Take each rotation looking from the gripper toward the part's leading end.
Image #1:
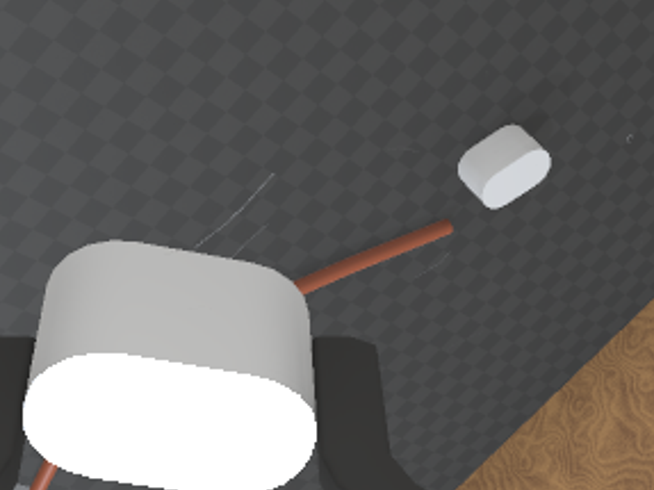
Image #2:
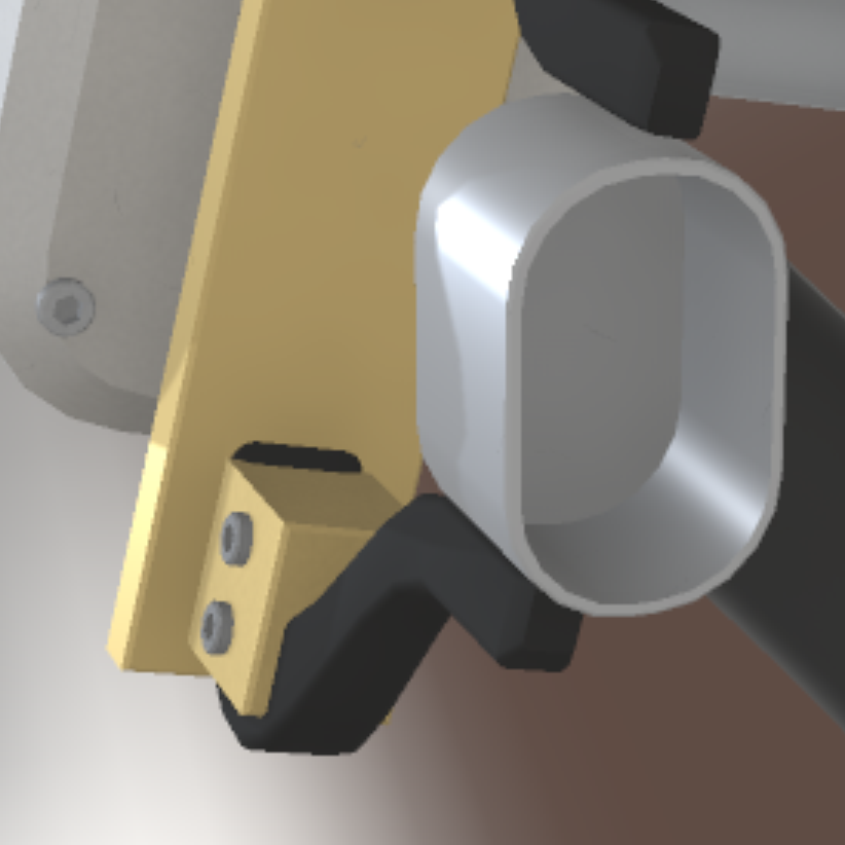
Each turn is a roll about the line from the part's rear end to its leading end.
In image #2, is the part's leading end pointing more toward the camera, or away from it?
toward

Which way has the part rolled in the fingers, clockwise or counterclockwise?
clockwise
